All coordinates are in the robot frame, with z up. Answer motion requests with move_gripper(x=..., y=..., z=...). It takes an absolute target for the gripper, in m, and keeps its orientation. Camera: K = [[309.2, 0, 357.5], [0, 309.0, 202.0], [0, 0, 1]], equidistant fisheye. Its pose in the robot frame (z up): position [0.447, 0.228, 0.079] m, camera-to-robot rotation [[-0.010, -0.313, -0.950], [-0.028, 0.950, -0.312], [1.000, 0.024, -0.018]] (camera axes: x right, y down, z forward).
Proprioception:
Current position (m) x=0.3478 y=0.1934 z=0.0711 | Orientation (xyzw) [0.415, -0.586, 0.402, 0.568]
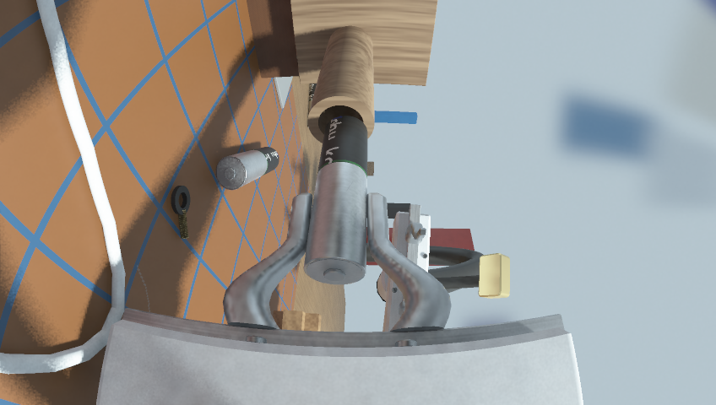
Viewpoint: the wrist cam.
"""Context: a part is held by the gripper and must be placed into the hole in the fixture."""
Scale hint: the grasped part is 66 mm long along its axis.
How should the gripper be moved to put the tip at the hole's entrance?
move_gripper(x=0.3513, y=0.1913, z=0.0689)

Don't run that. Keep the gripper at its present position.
move_gripper(x=0.3478, y=0.1934, z=0.0711)
